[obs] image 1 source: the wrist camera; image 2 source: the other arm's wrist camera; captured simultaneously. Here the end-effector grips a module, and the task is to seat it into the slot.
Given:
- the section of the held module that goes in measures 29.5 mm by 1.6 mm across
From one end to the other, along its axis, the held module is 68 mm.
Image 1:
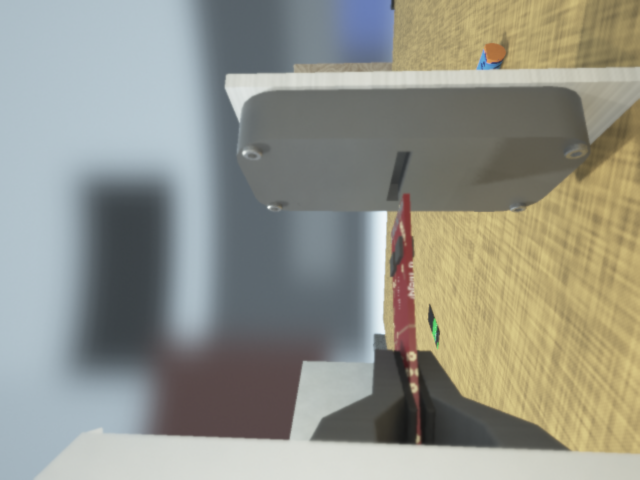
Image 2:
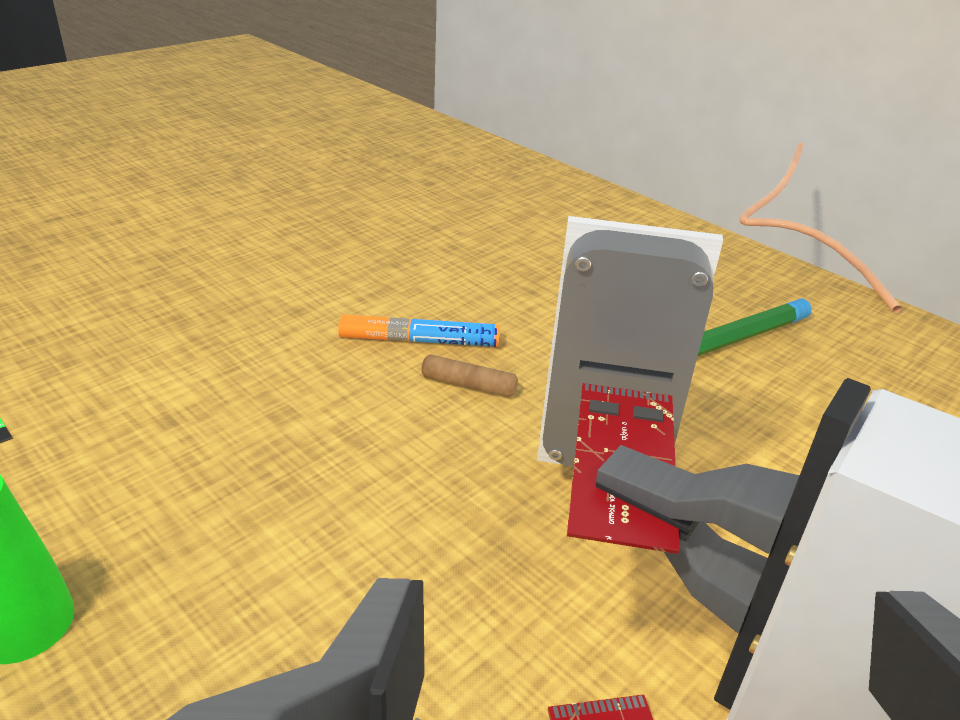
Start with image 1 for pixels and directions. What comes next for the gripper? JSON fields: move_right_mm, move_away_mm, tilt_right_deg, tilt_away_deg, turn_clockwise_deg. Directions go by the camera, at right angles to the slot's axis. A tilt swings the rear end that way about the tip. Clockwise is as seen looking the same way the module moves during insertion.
{"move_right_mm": -0.1, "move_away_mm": 0.6, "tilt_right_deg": 0, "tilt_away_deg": 0, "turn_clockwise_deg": 0}
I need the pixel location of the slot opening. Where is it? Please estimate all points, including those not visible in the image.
(398, 179)
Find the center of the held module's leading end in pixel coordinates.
(399, 214)
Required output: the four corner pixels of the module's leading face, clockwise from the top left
(403, 192), (409, 192), (396, 232), (391, 231)
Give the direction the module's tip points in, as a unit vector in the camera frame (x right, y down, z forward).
[0.03, -0.95, 0.31]
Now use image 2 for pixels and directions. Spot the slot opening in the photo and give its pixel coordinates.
(625, 371)
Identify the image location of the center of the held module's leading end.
(626, 390)
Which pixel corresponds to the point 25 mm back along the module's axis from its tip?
(625, 439)
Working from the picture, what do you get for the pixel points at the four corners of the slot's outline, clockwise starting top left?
(580, 360), (673, 373), (671, 382), (578, 369)
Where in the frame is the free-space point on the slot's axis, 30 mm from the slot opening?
(623, 426)
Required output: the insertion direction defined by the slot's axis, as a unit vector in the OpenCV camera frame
[0.16, -0.57, 0.81]
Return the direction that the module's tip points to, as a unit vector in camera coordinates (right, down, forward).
[0.16, -0.57, 0.80]
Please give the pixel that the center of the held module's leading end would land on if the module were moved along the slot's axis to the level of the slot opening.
(627, 371)
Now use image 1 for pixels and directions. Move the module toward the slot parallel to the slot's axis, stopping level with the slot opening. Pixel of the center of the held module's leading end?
(398, 178)
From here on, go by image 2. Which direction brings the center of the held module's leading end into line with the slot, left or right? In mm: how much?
0.6 mm left
